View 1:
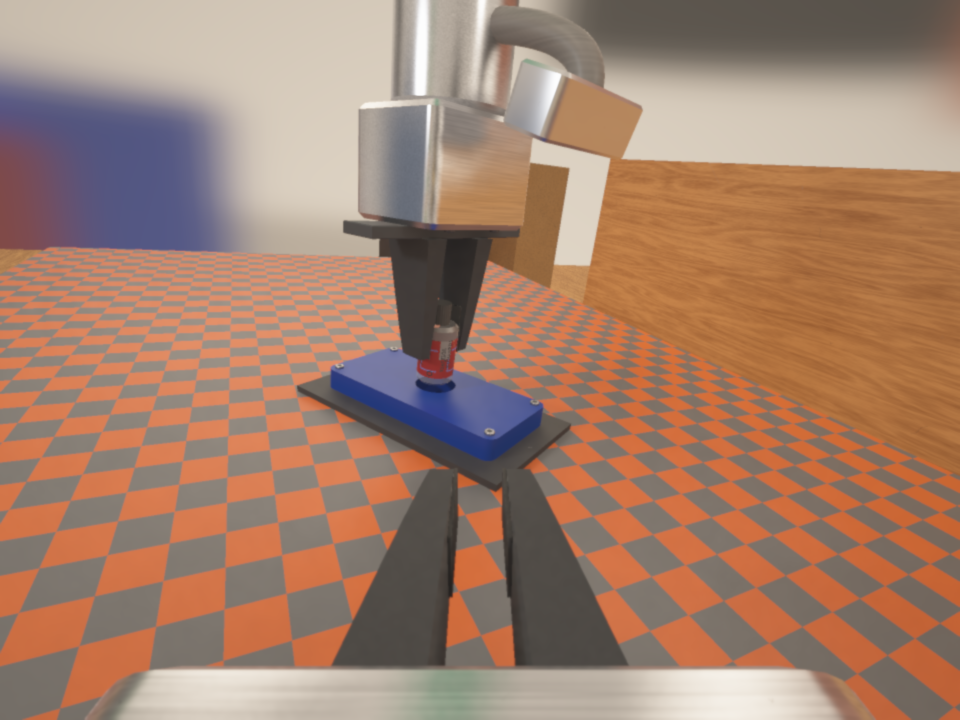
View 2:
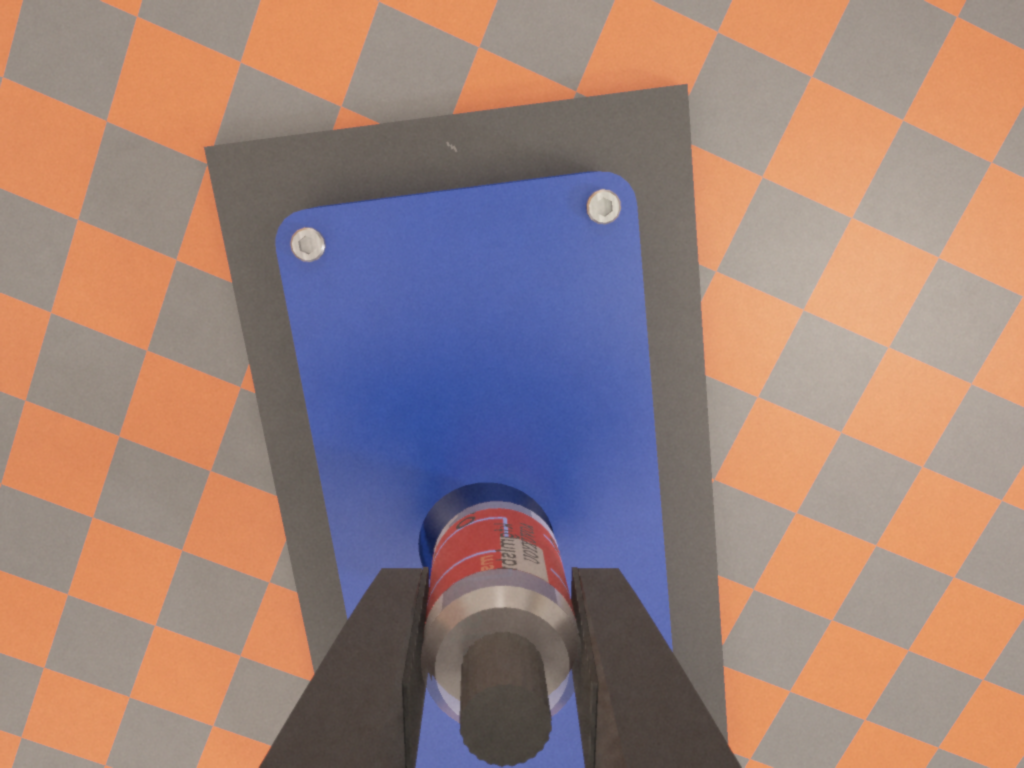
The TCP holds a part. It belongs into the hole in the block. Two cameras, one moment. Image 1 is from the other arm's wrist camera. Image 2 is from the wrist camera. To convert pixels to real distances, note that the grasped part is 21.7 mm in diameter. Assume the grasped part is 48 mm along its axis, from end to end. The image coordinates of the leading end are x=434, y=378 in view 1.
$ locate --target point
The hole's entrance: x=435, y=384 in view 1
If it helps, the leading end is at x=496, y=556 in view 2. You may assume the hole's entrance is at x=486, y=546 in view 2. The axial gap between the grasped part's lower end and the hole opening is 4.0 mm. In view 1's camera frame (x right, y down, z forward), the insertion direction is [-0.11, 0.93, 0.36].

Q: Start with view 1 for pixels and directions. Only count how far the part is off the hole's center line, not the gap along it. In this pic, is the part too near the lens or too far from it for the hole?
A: Too near
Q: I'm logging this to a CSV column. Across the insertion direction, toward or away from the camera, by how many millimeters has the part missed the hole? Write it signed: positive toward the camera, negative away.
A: 1.2
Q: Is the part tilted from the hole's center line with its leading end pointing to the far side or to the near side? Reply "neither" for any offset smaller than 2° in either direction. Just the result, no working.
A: far side
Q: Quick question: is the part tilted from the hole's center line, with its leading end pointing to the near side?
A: no
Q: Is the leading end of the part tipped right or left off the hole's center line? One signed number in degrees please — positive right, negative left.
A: -1
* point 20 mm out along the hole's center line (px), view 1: x=438, y=353
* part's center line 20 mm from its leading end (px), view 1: x=437, y=347
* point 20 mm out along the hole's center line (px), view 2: x=486, y=604
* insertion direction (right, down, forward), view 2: [-0.01, -0.26, 0.97]
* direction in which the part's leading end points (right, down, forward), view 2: [-0.03, -0.21, 0.98]
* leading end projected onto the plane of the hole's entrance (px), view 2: x=496, y=546
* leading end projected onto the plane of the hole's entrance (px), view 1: x=433, y=384
